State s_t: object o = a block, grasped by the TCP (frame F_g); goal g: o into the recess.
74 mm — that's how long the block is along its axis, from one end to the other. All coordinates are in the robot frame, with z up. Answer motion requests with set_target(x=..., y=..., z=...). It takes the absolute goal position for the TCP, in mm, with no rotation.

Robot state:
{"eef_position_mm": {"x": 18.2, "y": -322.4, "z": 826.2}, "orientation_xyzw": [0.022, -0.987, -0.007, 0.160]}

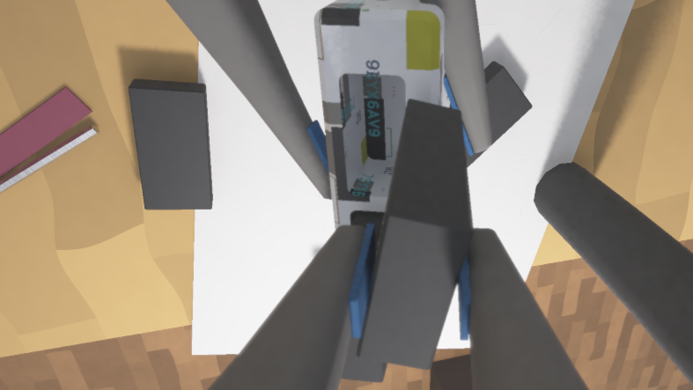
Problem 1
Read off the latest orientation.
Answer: [0.022, -0.987, -0.007, 0.160]
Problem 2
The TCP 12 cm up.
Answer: set_target(x=18.2, y=-322.4, z=946.2)
